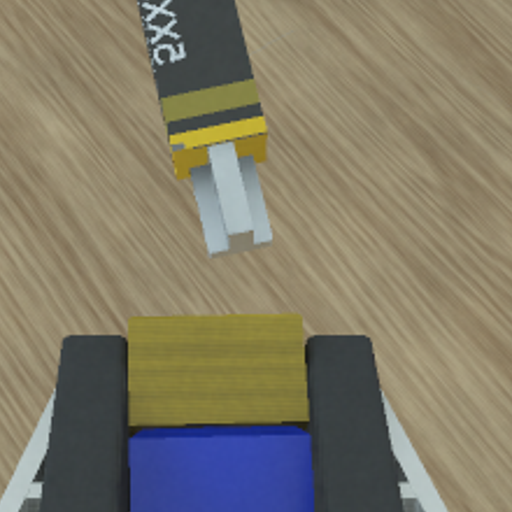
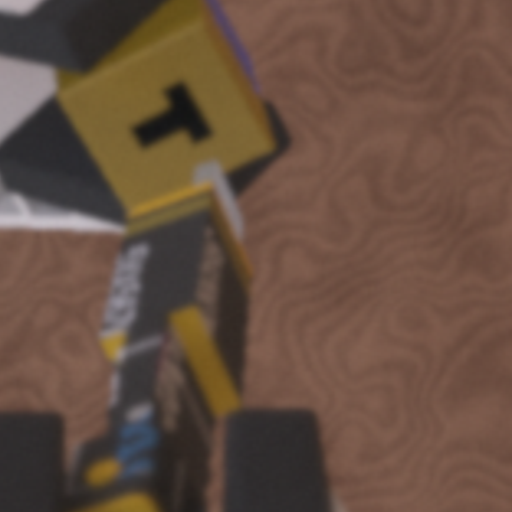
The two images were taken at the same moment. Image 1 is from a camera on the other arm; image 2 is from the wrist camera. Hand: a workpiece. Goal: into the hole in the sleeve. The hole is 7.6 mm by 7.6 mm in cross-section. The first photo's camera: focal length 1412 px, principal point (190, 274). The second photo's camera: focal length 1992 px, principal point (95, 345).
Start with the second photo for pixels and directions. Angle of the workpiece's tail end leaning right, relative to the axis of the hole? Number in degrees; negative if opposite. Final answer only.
-8
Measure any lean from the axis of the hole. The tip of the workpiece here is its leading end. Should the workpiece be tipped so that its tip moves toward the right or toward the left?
Its tip should move toward the left.
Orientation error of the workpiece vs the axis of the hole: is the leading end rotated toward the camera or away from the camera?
away
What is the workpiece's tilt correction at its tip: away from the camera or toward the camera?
The tip needs 8° toward the camera.
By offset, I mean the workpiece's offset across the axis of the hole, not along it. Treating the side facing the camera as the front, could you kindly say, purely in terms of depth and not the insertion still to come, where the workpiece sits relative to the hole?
Behind it
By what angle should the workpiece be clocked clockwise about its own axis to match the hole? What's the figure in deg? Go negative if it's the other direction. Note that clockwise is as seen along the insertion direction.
-4
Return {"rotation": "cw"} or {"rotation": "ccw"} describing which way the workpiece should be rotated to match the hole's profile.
{"rotation": "ccw"}
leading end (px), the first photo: (241, 242)
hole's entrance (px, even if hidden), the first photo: (211, 343)
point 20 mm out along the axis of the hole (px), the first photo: (204, 171)
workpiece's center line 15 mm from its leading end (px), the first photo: (211, 117)
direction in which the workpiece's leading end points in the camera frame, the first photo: [0.21, 0.93, -0.29]
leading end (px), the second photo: (196, 201)
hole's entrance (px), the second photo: (167, 123)
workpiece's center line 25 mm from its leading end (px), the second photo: (181, 306)
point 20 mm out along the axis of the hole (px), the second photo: (185, 217)
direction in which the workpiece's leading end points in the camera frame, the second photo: [0.10, -0.45, 0.89]
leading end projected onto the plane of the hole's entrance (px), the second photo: (186, 148)
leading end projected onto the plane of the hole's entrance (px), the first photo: (246, 343)
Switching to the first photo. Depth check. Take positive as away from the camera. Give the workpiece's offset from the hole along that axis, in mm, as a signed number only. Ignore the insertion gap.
+0.6
